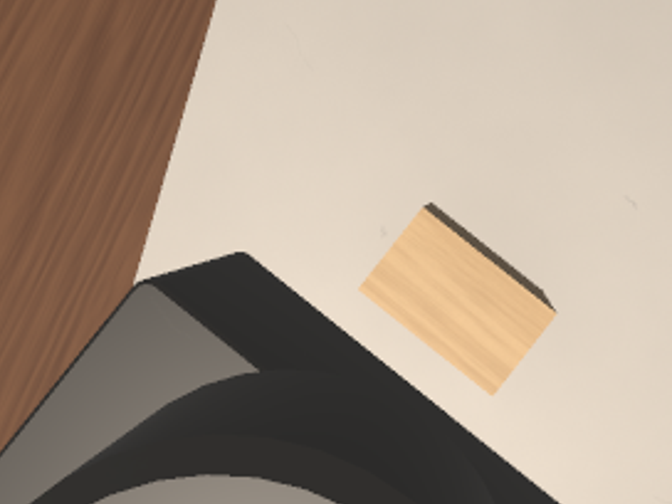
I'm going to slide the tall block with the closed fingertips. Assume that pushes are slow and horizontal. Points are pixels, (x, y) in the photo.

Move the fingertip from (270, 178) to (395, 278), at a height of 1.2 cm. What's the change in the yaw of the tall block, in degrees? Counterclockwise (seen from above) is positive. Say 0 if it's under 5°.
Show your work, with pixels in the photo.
In the photo, it goes mostly right.
The center of mass is at (459, 289). Projected to the push's height, it's at (459, 283).
The push's line passes below the center of mass.
Pushing right, below the center of mass, turns it counterclockwise.
Answer: 28
